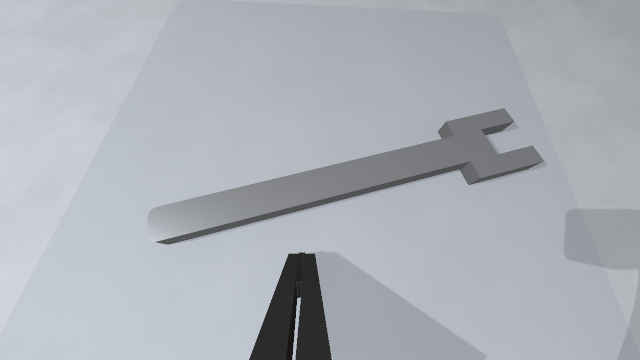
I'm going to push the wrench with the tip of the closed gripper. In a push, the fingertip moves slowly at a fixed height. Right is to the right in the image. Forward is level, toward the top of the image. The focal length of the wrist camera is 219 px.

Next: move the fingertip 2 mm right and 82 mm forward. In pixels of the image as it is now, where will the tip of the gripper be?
(308, 152)

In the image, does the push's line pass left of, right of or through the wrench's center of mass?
Left of it

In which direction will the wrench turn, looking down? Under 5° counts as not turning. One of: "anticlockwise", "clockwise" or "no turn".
clockwise
